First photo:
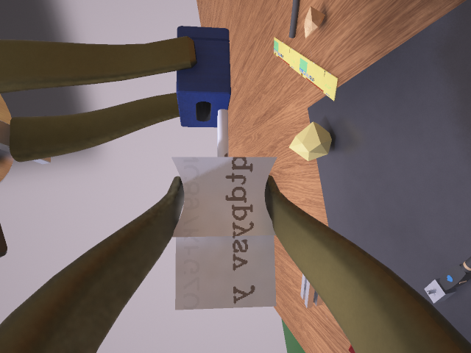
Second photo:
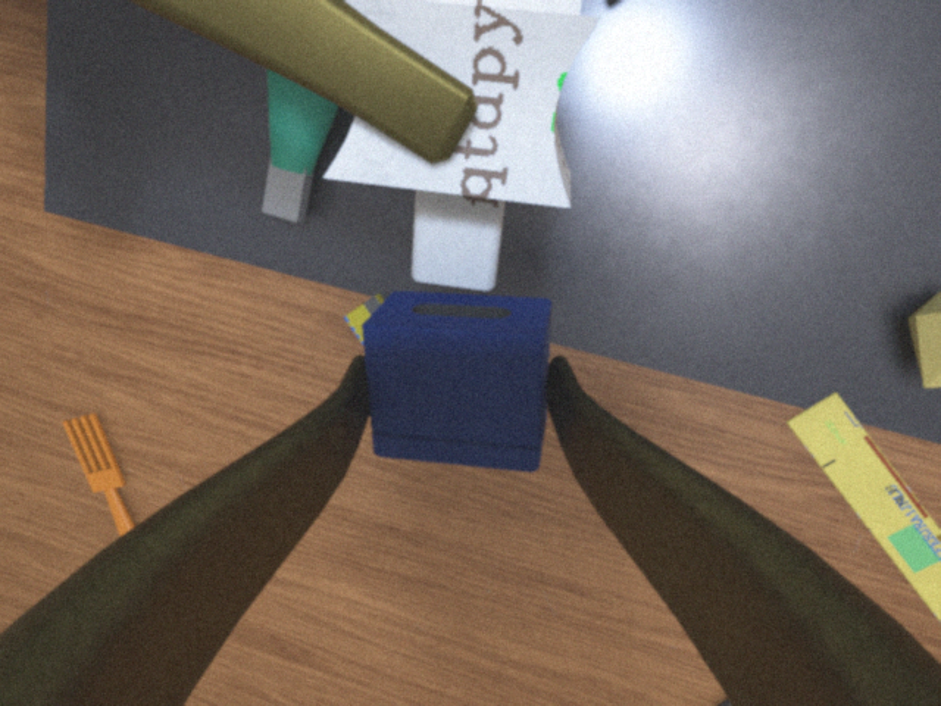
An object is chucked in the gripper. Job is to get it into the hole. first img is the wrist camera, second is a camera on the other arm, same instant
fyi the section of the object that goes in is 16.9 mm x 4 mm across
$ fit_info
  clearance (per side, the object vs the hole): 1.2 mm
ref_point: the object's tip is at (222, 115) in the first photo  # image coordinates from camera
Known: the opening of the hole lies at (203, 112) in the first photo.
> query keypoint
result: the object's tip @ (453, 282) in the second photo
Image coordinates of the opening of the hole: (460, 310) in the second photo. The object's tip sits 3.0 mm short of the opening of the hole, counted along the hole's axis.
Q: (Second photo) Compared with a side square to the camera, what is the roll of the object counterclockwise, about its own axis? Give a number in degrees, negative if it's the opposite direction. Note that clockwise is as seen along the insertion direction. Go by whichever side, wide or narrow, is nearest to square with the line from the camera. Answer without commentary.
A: -8
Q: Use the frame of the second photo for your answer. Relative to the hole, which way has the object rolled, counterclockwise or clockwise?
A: Counterclockwise
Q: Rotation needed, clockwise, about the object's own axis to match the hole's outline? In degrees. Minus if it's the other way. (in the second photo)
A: 2
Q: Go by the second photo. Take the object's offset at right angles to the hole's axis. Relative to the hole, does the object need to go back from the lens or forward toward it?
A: Forward toward the lens, 8.2 mm.
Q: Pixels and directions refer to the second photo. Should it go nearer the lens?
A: Yes
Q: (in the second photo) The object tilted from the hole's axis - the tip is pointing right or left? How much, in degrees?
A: 6° left
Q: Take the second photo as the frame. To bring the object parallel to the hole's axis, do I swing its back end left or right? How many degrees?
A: 6° left
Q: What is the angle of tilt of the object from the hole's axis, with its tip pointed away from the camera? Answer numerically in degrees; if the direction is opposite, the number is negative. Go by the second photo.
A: 1
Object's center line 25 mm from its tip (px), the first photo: (223, 176)
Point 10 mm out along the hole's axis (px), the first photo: (203, 134)
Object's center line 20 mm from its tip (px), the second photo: (461, 181)
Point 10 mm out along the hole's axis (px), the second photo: (459, 259)
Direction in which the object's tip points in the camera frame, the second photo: [-0.09, 0.90, 0.43]
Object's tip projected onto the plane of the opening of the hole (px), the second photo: (453, 296)
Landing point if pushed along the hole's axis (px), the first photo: (222, 109)
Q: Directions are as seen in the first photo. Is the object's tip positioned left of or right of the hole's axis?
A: Right
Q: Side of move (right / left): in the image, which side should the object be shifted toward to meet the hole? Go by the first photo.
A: Left
